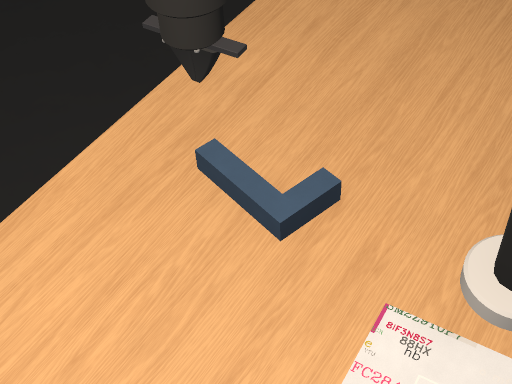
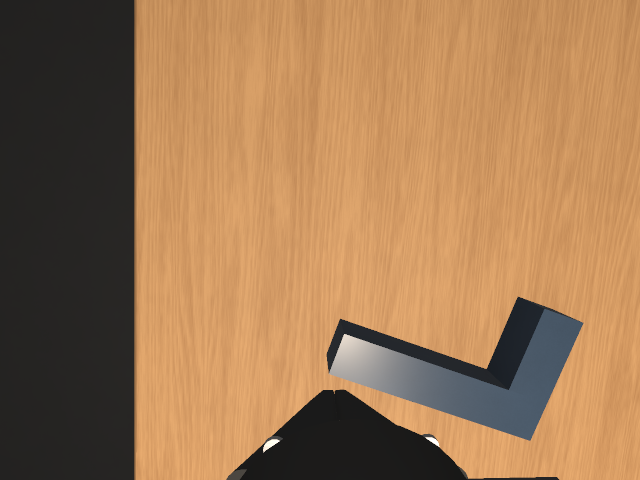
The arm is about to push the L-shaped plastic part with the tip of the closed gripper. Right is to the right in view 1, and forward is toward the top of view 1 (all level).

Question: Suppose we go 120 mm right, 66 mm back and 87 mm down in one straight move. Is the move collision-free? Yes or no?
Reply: No
